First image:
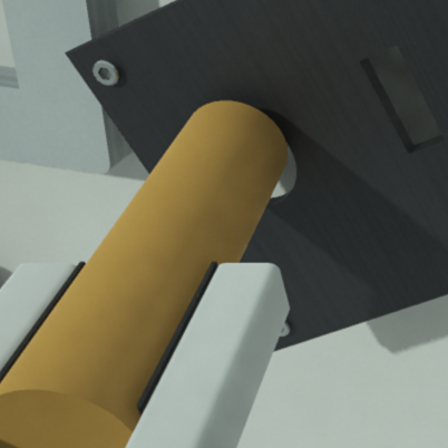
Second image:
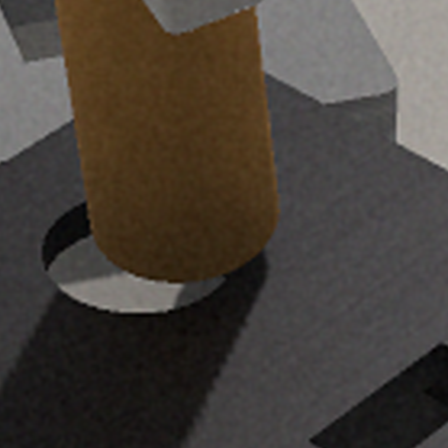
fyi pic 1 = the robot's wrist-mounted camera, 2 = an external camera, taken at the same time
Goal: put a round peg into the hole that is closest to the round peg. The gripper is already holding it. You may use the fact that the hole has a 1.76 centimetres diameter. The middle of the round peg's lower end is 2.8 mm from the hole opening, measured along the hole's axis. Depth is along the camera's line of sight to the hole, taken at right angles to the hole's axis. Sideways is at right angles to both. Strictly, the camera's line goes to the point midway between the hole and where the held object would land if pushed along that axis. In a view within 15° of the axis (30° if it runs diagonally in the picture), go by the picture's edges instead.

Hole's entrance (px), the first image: [247, 163]
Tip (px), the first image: [237, 145]
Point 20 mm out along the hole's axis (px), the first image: [198, 213]
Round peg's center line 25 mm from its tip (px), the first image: [187, 230]
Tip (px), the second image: [184, 214]
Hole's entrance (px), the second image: [138, 250]
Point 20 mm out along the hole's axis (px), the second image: [136, 70]
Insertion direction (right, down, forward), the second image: [0.02, 0.87, 0.50]
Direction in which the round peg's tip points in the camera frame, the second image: [0.12, 0.80, 0.59]
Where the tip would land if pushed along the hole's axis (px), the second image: [185, 238]
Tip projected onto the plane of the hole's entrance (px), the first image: [243, 139]
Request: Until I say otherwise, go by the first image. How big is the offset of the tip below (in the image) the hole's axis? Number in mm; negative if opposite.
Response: -3.3
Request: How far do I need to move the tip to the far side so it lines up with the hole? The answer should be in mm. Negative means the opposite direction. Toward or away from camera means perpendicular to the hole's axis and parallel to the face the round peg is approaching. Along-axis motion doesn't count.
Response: 3.1
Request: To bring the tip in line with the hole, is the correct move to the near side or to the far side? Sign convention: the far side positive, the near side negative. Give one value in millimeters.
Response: 3.1
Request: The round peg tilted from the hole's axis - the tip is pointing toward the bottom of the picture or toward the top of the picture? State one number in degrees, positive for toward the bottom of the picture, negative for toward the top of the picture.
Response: -8
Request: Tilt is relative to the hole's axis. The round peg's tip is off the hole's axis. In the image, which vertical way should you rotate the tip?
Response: Down
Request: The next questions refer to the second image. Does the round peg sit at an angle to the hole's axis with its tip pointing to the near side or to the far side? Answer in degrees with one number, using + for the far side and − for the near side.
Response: 7
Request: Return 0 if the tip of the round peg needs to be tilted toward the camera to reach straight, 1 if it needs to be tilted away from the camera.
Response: 0
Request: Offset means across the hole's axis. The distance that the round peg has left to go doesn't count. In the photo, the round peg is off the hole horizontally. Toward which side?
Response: The right side
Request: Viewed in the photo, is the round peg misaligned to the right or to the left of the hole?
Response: Right
